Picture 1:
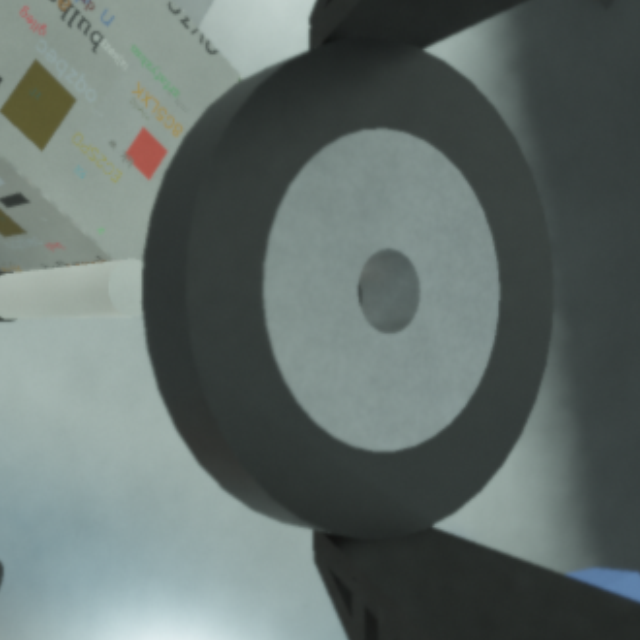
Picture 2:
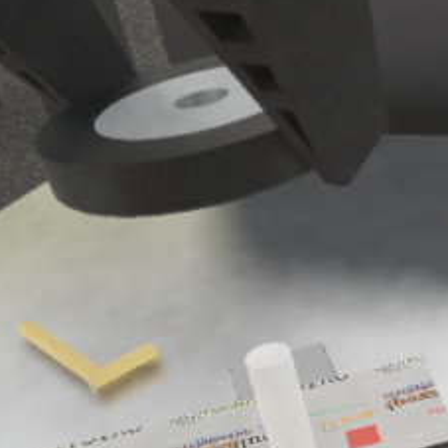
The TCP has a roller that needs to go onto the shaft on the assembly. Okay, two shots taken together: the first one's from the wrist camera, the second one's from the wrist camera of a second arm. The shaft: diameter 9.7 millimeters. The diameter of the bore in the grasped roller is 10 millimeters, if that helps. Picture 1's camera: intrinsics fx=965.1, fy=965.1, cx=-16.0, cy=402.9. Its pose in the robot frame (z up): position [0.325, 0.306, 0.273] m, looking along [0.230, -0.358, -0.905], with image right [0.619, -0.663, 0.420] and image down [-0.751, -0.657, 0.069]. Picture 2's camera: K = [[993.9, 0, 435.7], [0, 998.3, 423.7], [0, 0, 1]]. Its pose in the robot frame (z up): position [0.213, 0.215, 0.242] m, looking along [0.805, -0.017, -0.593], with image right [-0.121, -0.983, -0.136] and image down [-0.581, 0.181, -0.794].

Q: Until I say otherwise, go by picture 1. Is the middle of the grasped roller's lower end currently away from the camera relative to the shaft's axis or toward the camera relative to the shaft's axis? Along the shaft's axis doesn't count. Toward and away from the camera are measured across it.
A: toward
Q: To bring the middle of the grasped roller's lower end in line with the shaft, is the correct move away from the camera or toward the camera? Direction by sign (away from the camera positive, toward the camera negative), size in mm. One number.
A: 0.7
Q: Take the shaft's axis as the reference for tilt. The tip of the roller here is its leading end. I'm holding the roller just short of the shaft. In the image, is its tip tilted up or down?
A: Down
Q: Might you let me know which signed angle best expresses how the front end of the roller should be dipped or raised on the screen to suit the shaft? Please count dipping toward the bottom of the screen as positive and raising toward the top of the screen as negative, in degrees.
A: -2.3°
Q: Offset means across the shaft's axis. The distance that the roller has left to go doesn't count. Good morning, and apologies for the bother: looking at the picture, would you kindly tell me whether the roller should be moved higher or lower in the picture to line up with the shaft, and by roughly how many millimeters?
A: Higher, by 2.9 mm
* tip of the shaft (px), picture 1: (132,287)
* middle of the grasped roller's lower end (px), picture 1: (332,296)
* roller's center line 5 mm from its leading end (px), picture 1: (363,293)
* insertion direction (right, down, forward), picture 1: [-0.42, -0.07, 0.90]
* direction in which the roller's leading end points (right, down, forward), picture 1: [-0.42, -0.03, 0.91]
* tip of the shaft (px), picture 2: (267,355)
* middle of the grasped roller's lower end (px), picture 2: (216,148)
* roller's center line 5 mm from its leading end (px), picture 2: (208,121)
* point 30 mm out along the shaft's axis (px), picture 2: (230,224)
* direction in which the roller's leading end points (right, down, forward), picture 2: [0.17, 0.80, 0.57]
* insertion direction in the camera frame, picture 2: [0.14, 0.79, 0.59]
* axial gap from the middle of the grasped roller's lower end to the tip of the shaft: 45.7 mm
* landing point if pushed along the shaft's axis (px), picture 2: (275,360)
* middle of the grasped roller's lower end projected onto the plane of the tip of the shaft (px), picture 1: (130,305)
